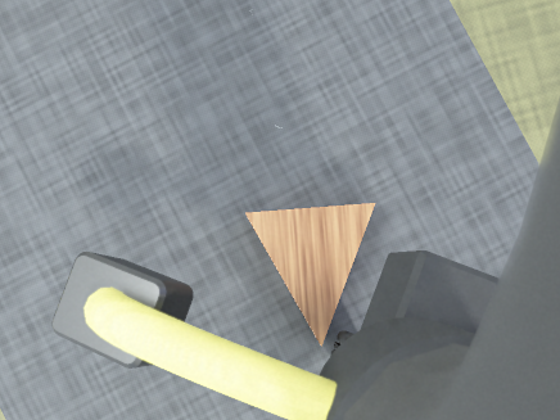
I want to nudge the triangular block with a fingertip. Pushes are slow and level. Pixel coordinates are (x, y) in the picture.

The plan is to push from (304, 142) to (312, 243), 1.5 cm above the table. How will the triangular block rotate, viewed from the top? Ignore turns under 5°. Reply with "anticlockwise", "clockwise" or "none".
none

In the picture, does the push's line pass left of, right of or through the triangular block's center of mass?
Through it

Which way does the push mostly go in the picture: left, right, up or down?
down
